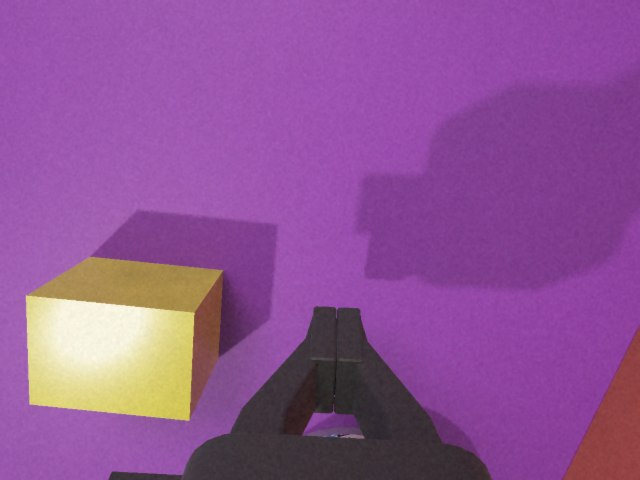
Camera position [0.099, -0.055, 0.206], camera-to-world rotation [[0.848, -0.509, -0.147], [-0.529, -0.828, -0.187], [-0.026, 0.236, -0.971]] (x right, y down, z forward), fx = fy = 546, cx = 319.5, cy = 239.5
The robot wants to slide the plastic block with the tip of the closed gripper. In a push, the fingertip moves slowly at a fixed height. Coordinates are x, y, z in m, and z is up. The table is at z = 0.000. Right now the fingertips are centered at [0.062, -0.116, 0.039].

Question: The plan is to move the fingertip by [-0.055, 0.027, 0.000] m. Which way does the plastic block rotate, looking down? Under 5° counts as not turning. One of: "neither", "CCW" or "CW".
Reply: neither
